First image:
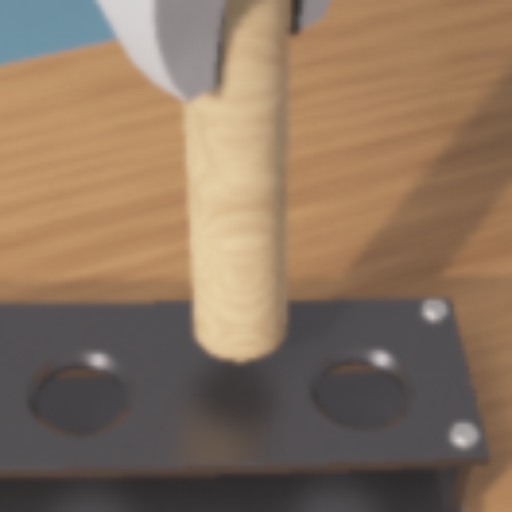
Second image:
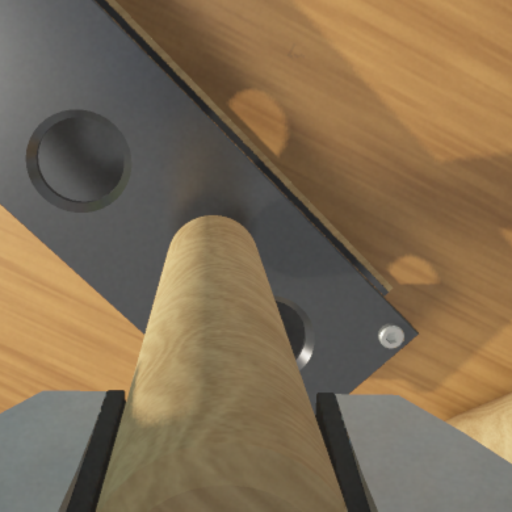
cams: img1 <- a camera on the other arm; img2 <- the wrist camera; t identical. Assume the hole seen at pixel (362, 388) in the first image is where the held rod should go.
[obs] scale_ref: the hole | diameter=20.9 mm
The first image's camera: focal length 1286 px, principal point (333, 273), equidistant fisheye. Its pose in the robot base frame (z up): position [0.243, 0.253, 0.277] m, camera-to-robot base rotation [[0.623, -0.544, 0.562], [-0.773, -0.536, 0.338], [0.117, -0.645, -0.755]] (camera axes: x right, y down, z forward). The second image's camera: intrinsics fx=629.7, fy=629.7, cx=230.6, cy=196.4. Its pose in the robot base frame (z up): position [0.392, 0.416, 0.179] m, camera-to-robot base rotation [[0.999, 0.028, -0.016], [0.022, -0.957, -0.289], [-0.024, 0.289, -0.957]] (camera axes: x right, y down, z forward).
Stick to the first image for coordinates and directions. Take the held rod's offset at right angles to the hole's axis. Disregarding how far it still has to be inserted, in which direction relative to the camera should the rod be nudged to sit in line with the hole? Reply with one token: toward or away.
toward
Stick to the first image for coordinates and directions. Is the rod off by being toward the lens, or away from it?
Away from the lens, 2 mm.
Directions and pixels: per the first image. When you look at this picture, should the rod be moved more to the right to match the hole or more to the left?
right
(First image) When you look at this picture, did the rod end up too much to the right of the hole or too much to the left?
left
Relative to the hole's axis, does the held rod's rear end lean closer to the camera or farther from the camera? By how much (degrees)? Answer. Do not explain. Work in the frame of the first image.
farther, 2.9°
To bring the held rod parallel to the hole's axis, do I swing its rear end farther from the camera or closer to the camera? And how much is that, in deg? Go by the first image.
closer, 2.9°
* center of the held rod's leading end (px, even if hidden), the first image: (240, 333)
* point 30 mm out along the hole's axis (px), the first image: (379, 299)
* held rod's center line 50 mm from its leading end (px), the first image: (237, 157)
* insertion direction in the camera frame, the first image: [-0.11, 0.71, 0.70]
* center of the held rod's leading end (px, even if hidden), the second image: (212, 258)
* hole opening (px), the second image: (266, 340)
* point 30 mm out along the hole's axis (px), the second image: (279, 405)
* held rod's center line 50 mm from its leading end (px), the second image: (215, 336)
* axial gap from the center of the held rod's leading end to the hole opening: 11 mm
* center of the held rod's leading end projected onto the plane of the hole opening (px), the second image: (212, 243)
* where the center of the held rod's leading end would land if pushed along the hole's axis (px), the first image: (238, 363)
